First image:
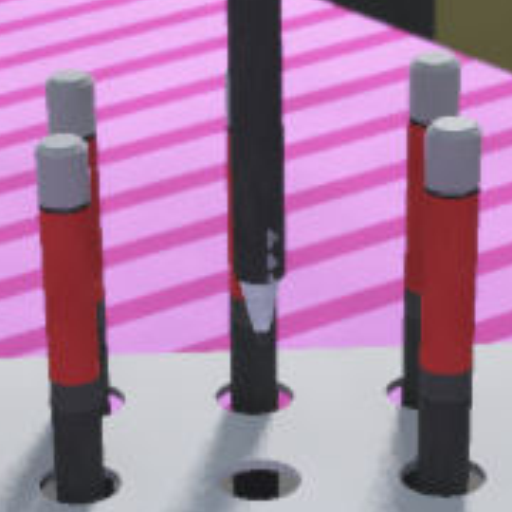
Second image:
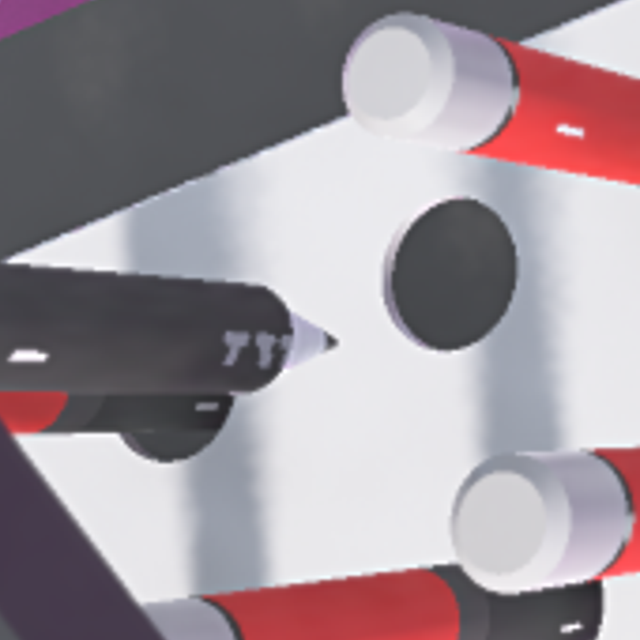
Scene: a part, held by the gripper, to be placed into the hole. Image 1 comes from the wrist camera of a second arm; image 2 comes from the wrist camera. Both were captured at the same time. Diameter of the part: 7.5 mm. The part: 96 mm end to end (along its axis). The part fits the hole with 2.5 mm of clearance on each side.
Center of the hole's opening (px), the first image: (259, 479)
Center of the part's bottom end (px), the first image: (261, 346)
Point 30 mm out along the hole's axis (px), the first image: (257, 298)
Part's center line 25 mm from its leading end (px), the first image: (258, 189)
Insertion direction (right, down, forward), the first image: [0.09, 0.87, 0.48]
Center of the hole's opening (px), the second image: (448, 273)
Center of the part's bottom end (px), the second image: (333, 343)
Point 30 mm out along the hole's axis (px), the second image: (244, 254)
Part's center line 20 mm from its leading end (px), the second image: (178, 335)
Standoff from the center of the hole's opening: 19.3 mm
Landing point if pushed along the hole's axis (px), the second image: (459, 347)
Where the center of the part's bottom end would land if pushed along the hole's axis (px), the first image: (263, 460)

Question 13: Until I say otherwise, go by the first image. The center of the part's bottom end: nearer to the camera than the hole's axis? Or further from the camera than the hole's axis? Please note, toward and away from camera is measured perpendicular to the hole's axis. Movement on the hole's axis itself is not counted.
Further

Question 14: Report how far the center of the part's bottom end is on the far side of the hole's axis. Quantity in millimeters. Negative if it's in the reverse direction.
6.0

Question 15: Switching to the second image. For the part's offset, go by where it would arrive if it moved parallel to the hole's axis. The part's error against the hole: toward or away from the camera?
Toward

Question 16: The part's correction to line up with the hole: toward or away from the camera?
Away
